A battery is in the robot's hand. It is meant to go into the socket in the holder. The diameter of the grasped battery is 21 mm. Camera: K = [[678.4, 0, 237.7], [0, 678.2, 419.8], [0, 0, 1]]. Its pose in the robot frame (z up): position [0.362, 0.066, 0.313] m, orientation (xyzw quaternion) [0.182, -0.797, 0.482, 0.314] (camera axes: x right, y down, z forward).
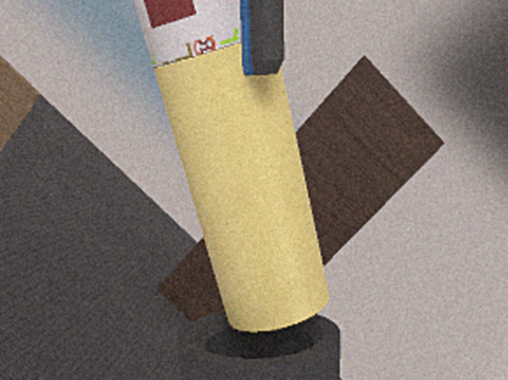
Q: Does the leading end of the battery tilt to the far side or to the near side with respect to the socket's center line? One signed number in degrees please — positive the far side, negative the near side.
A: +3.1
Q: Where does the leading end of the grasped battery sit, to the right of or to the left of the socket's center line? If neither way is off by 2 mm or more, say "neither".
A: Right
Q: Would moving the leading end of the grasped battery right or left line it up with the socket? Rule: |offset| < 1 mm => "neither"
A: Left
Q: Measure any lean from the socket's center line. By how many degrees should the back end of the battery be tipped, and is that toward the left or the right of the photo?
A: 12.4°, toward the right.
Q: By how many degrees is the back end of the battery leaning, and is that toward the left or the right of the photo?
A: 12.4°, toward the left.
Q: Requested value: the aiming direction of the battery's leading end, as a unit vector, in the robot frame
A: [-0.84, -0.04, -0.53]
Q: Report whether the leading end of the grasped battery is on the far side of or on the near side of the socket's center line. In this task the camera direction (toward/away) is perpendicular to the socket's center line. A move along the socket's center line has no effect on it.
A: Far side
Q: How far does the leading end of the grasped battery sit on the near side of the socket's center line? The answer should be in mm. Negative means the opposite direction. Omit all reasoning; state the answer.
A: -3.3
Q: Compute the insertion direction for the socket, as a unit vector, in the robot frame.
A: [-0.71, 0.00, -0.70]
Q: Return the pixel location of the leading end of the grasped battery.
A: [278, 309]
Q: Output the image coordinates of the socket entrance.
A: [258, 333]
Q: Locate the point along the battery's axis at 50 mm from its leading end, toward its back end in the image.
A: [210, 37]
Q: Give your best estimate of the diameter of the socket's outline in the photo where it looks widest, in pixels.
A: 109 px
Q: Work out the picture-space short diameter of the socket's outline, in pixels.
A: 39 px
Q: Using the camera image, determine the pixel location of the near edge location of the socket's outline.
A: [258, 354]
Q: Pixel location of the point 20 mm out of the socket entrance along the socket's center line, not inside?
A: [255, 233]
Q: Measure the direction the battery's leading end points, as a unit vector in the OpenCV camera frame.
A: [0.26, 0.83, 0.49]
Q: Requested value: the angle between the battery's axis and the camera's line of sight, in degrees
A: 68.4 degrees
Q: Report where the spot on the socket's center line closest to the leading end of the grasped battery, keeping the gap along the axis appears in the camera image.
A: [258, 315]
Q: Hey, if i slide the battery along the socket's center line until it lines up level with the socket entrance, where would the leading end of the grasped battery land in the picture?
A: [279, 327]
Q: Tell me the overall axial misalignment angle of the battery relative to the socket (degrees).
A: 12.8 degrees
